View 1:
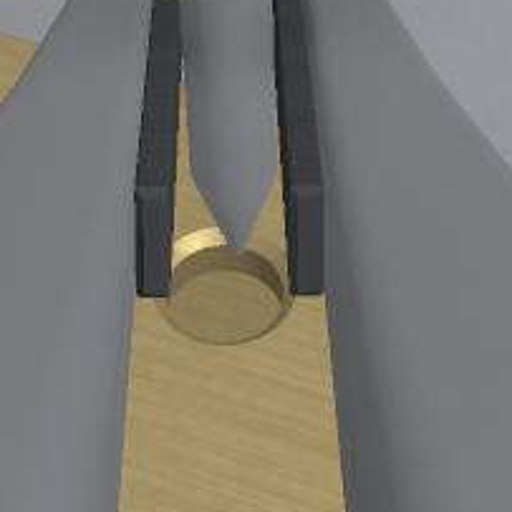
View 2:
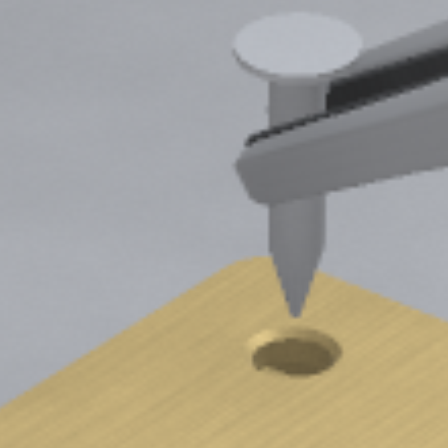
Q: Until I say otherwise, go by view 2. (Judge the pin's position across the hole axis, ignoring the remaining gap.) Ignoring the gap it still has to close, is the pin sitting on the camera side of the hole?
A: No
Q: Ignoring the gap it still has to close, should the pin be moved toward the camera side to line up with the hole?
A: Yes
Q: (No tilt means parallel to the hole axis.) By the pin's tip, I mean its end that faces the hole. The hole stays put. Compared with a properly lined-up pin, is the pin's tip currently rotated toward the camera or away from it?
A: The tip is rotated 1.7° away from the camera.
